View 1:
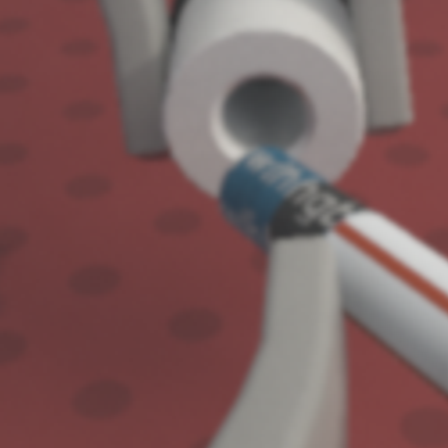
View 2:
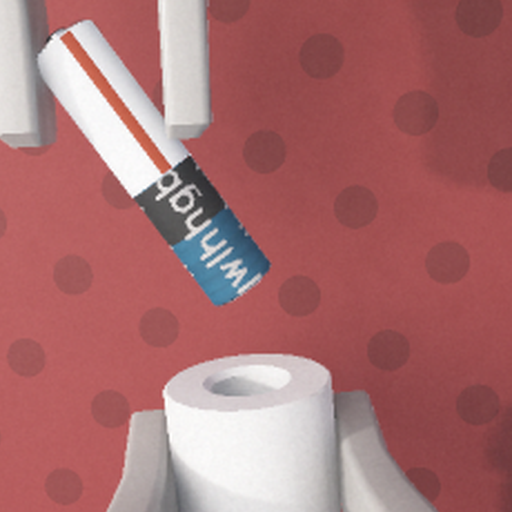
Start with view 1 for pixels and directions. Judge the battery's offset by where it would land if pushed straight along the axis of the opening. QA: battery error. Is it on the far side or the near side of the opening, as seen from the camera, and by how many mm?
Far side, 2.1 mm
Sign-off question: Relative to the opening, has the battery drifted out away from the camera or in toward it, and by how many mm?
Out away from the camera, 2.1 mm
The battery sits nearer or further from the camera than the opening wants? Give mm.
Further, 2.1 mm.
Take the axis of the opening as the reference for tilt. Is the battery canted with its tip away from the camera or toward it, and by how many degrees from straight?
Tip away from the camera, 2°
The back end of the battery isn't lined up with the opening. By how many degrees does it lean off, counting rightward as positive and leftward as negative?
+31°
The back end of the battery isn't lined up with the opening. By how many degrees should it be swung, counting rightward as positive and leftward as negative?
-31°
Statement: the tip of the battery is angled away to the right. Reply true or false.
false
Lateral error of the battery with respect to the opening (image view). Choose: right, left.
Left
